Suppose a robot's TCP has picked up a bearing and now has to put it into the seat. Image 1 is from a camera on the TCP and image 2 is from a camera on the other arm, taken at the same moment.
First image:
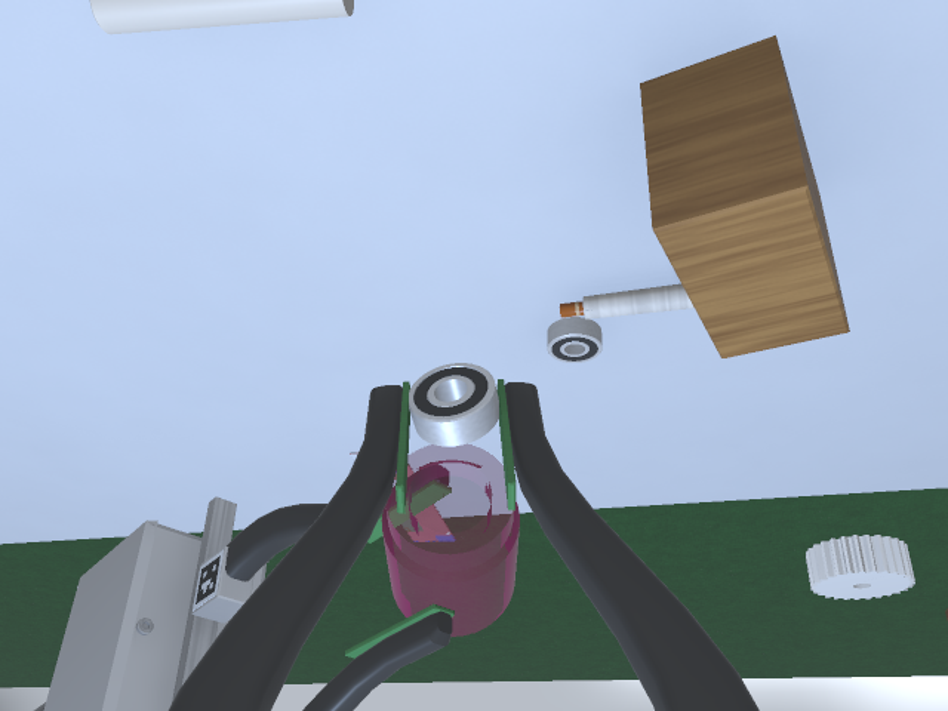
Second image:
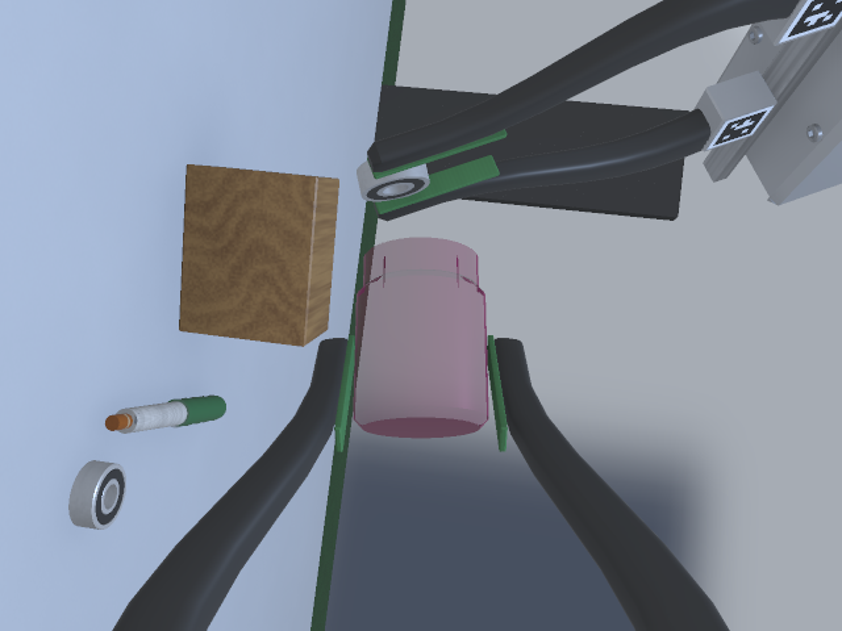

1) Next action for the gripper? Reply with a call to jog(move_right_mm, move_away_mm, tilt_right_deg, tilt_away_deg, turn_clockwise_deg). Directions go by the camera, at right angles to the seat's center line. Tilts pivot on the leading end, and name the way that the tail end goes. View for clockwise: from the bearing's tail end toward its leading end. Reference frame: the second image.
jog(6.1, -2.0, 13, 11, 0)
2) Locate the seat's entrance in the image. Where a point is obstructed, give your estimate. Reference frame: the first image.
(450, 495)
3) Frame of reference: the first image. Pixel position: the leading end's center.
(457, 415)
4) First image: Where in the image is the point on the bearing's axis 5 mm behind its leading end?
(452, 396)
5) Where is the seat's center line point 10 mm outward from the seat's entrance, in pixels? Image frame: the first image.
(449, 469)
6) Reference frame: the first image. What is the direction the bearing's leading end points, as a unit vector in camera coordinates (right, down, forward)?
[0.19, 0.78, 0.60]
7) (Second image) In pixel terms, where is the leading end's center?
(395, 189)
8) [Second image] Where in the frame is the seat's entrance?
(421, 260)
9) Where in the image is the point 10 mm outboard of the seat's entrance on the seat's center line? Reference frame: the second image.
(421, 221)
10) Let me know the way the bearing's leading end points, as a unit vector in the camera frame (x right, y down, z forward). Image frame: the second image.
[0.22, 0.97, -0.13]
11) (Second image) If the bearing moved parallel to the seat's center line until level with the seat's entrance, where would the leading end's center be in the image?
(394, 263)
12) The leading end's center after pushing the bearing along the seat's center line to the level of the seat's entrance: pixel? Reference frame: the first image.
(458, 469)
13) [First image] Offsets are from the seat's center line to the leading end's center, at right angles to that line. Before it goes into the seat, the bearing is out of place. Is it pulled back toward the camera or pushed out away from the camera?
Pushed out
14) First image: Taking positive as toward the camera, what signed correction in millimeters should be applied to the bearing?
+6.2 mm
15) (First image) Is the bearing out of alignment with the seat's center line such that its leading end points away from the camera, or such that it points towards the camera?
towards
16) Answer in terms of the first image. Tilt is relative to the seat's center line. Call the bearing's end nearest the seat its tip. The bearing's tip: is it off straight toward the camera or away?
Toward, by 13°.
